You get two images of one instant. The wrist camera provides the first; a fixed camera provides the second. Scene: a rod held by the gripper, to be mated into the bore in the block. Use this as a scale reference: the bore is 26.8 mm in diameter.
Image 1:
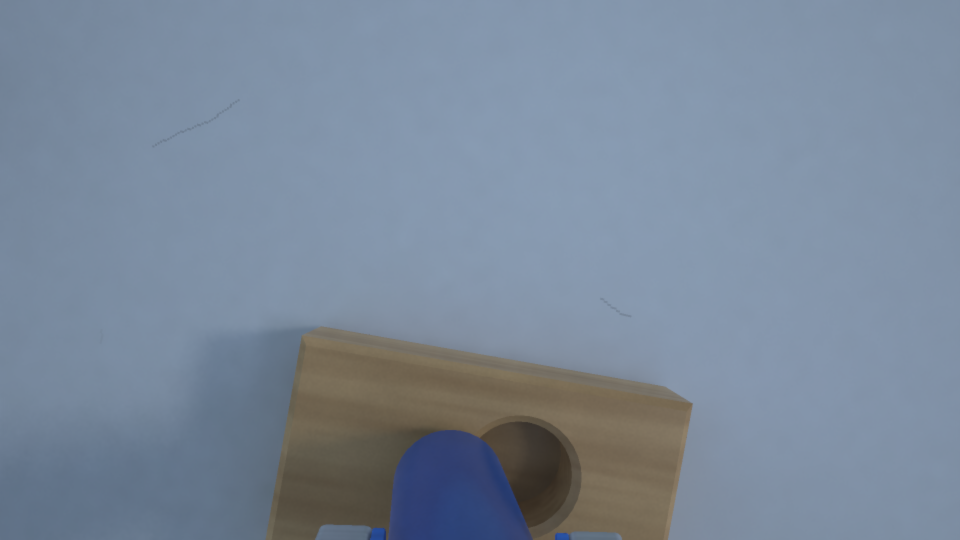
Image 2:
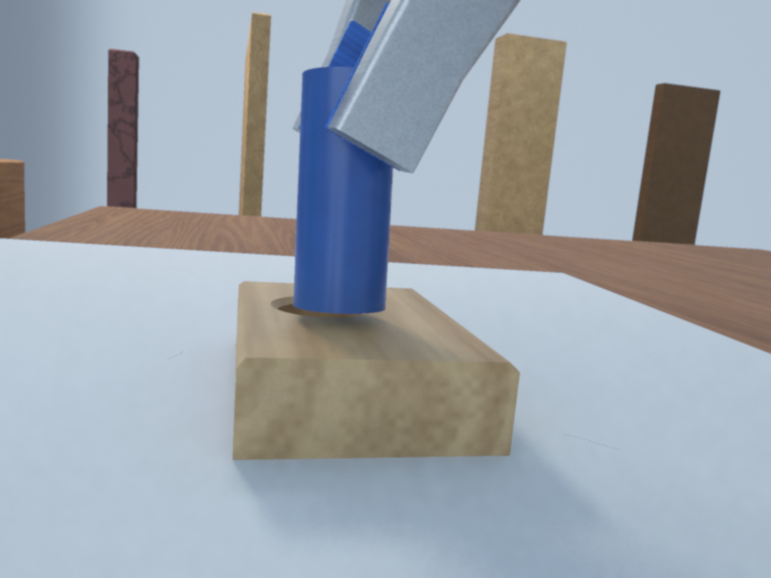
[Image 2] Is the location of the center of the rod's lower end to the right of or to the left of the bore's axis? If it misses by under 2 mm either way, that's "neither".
Right

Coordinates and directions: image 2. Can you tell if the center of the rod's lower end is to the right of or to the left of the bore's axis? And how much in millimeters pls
5.6 mm right

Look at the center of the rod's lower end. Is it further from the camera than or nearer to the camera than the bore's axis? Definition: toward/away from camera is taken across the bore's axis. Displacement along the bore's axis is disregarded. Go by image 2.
Nearer

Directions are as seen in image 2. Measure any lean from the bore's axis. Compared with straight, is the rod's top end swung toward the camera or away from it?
The top end is swung away from the camera.

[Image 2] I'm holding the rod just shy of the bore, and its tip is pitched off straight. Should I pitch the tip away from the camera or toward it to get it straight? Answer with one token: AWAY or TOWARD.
AWAY

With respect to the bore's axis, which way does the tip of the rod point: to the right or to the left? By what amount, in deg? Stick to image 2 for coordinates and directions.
1° right
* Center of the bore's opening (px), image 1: (518, 478)
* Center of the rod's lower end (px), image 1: (449, 485)
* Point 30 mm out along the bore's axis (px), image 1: (533, 530)
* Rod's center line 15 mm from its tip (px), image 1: (453, 510)
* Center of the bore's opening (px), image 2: (320, 306)
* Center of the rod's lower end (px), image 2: (339, 306)
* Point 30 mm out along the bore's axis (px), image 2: (327, 209)
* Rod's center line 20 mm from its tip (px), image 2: (342, 236)
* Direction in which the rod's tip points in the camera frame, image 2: [-0.05, 0.99, 0.11]
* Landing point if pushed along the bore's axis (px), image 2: (338, 318)
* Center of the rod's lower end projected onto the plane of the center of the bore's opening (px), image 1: (449, 479)

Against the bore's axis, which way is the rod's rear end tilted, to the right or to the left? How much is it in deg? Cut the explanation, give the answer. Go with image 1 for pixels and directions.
4° right

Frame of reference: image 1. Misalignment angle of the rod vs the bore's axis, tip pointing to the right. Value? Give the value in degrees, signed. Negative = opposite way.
-4
